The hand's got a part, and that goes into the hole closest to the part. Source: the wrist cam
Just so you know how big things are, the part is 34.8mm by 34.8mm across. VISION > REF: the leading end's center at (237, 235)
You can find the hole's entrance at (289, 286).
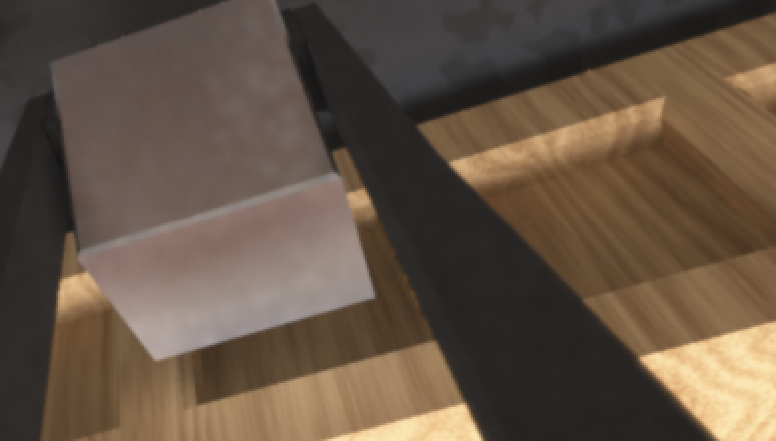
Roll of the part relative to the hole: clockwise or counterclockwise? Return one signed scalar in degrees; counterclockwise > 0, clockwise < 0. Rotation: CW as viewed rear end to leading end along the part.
0.0
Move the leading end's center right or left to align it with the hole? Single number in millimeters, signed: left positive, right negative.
-5
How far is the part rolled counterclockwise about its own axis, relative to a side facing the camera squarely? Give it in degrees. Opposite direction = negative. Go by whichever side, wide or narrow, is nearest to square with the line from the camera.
-8.9
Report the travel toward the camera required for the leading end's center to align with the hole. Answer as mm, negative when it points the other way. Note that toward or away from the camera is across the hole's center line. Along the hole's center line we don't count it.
2
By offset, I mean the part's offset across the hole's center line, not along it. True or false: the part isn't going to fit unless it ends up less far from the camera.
True
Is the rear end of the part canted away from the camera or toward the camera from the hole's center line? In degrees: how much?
toward, 23.6 degrees
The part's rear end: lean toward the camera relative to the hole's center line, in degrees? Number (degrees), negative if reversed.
23.6
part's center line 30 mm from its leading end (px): (189, 134)
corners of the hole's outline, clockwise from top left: (177, 251), (371, 192), (433, 330), (193, 397)
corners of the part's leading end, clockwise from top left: (127, 183), (308, 125), (370, 297), (159, 357)
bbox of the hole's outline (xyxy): [177, 192, 433, 397]
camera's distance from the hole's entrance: 16.5 cm
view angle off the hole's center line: 50.7 degrees
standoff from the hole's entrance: 12 mm
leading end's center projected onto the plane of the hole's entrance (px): (258, 288)
